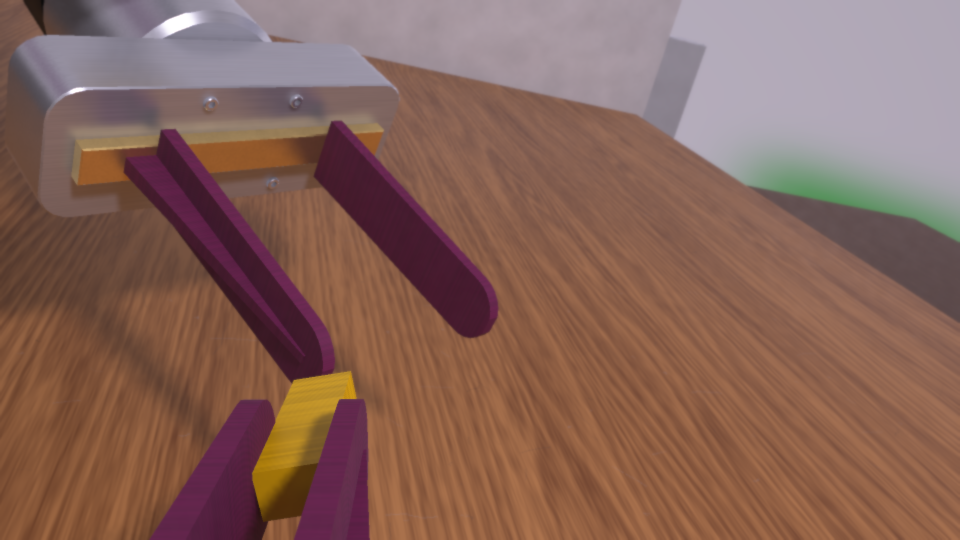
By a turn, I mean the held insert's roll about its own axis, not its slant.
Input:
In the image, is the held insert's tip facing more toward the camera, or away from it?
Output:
away

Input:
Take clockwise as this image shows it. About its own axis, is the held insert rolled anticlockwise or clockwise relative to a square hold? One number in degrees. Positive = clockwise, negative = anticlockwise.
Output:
-9
